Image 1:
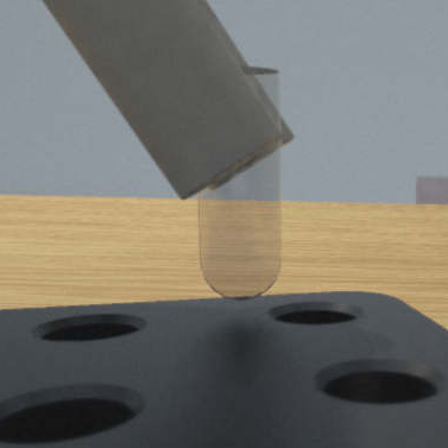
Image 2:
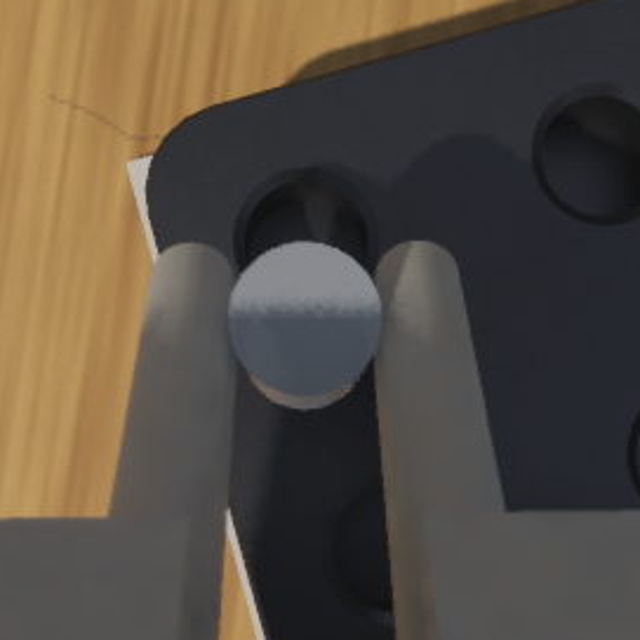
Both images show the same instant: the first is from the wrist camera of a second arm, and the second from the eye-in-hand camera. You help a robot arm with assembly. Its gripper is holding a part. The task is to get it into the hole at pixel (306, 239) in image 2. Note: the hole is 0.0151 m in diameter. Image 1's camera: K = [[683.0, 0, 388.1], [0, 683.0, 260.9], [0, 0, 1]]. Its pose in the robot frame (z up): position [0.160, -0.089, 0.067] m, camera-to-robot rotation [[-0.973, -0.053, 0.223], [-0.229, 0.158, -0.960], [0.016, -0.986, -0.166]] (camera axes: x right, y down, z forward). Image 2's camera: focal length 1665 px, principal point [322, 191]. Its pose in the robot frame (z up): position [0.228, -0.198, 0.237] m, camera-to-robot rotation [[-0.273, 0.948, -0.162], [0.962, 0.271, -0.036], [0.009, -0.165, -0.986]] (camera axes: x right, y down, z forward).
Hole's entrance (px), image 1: [316, 312]
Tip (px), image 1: [241, 298]
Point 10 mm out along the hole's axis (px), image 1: [315, 258]
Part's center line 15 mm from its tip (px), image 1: [240, 216]
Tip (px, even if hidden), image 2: [305, 349]
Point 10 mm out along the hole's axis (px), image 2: [306, 227]
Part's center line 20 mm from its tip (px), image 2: [305, 335]
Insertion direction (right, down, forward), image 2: [-0.01, 0.17, 0.99]
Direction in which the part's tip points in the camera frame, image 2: [-0.01, 0.17, 0.99]
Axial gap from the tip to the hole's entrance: 2.5 mm
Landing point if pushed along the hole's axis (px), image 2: [305, 350]
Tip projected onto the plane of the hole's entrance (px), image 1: [242, 311]
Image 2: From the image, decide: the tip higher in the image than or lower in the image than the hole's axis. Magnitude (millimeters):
13.5 mm lower
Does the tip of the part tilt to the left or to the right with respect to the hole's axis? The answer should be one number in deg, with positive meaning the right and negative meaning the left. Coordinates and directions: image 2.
0
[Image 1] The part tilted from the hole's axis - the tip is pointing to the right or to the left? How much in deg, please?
0 degrees
